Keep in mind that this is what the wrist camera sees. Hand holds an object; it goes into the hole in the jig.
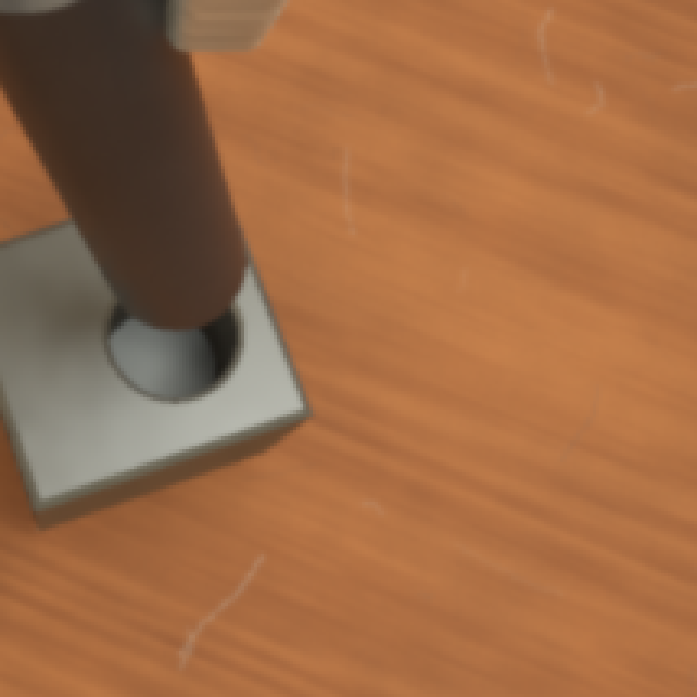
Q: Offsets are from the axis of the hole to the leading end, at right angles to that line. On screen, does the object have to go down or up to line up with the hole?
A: Down

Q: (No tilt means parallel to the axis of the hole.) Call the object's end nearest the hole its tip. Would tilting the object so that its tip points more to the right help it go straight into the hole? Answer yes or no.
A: no

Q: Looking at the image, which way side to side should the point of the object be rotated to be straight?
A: Left

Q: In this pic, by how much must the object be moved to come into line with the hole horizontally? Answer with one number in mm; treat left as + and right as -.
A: -2.6 mm

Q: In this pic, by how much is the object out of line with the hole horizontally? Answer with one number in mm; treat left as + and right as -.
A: +2.6 mm

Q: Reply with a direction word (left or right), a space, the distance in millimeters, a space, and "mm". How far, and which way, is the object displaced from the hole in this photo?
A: left 2.6 mm

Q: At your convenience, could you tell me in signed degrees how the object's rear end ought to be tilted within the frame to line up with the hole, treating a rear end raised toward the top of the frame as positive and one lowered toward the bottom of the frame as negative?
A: -7°
